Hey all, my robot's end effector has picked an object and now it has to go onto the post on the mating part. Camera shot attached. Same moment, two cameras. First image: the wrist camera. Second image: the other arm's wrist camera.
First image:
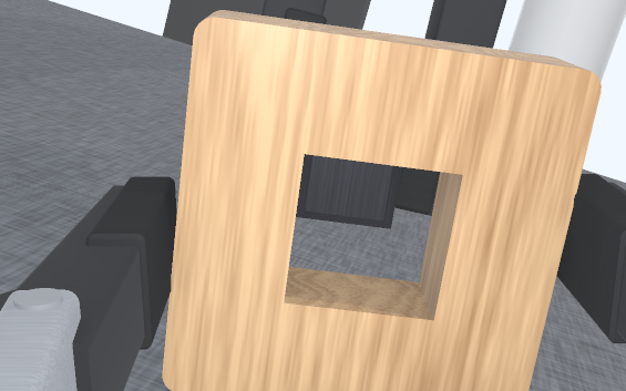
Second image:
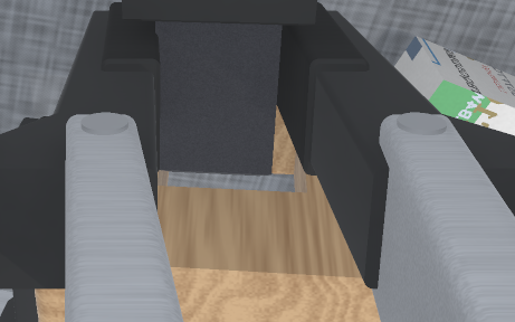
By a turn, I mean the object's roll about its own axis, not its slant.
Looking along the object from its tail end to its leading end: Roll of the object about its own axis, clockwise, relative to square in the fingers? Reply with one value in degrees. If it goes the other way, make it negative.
8
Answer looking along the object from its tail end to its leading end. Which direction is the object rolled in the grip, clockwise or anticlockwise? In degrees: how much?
Clockwise, 8°
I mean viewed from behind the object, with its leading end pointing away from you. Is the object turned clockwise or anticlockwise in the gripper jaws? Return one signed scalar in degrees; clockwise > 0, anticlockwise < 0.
8
